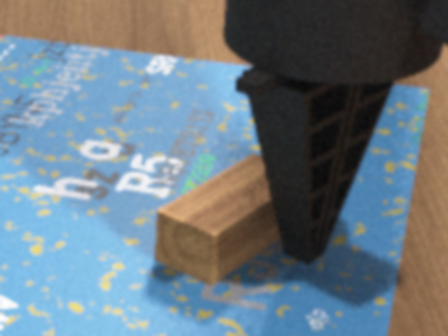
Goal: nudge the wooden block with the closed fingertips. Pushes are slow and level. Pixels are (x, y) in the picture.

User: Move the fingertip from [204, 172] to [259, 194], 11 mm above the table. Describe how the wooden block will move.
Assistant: It slides, and turns clockwise by about 25° (seen from above).
